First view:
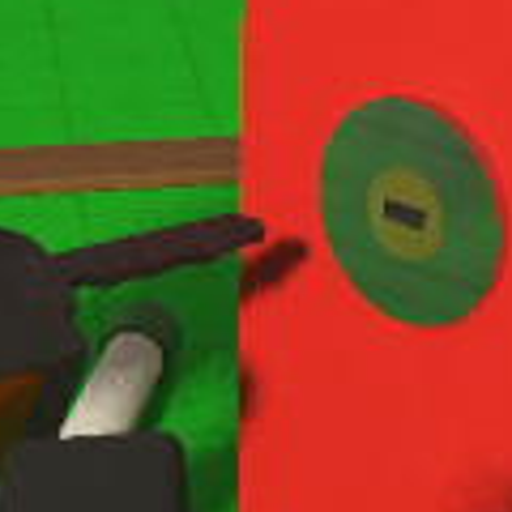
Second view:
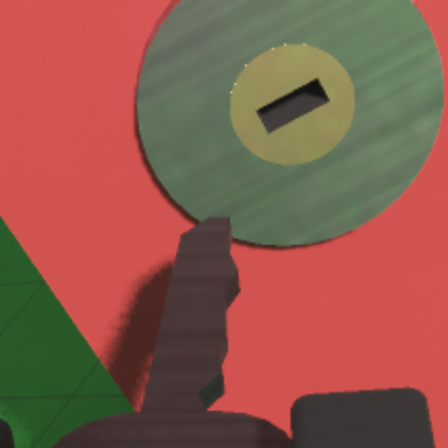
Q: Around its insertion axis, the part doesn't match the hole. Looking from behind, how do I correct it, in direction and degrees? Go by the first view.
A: Counter-clockwise by 23°
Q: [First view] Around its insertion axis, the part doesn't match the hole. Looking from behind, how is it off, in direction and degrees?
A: Clockwise by 23°
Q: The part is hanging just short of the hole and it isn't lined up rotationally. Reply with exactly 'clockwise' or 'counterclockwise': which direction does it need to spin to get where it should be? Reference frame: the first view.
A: counterclockwise
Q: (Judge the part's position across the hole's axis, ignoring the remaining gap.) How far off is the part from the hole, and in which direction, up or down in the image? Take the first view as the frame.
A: 5.1 mm up
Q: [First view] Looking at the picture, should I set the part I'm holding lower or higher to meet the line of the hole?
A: lower
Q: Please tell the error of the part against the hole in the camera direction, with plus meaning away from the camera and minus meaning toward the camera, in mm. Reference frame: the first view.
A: +8.5 mm
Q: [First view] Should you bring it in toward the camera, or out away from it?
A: In toward the camera
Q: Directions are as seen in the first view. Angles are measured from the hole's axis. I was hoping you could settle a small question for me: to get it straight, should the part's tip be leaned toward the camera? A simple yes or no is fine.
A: No
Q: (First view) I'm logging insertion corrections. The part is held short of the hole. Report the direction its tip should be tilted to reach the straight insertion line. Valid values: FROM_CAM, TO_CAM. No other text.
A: FROM_CAM
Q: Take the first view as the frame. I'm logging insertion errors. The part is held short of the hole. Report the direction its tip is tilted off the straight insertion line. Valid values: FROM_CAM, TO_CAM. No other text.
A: TO_CAM
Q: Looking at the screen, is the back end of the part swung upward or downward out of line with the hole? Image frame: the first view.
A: upward
